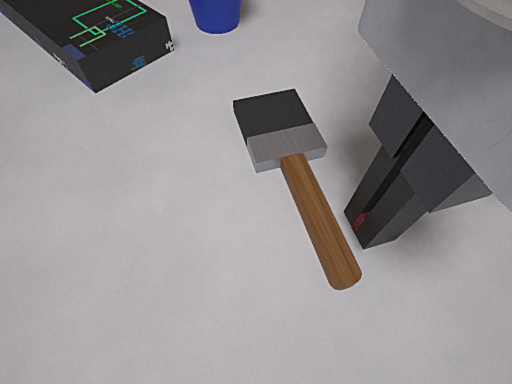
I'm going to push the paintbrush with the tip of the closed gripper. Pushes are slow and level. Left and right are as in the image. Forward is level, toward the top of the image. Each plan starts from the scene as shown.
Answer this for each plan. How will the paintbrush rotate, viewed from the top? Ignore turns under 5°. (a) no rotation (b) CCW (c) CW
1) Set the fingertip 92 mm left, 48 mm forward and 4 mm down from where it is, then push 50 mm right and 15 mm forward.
a
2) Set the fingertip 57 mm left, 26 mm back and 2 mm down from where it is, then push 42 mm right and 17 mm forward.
b
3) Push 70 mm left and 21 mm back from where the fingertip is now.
c
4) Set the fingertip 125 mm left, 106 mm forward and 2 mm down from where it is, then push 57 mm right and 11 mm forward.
c
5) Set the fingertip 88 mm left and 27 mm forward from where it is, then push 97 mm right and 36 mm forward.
b
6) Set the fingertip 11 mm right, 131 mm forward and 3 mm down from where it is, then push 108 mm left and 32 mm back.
b
